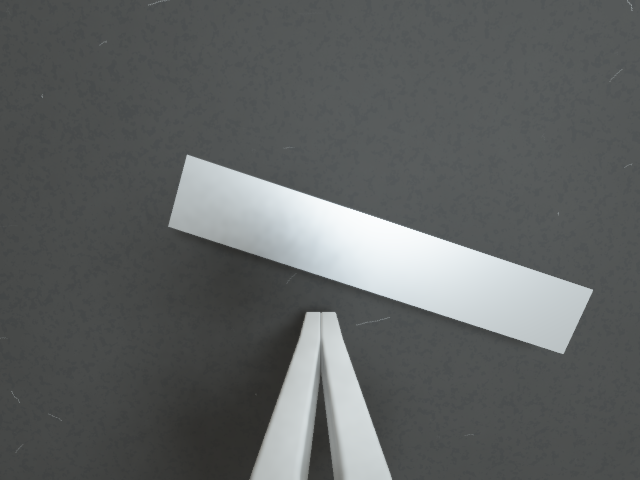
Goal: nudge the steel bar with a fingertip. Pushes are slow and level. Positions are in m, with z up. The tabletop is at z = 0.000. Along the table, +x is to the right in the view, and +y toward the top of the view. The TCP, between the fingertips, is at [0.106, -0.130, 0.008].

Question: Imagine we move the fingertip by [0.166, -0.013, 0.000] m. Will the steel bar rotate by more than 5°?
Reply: No

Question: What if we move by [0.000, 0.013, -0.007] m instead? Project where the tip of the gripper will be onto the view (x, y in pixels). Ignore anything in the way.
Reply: [320, 301]
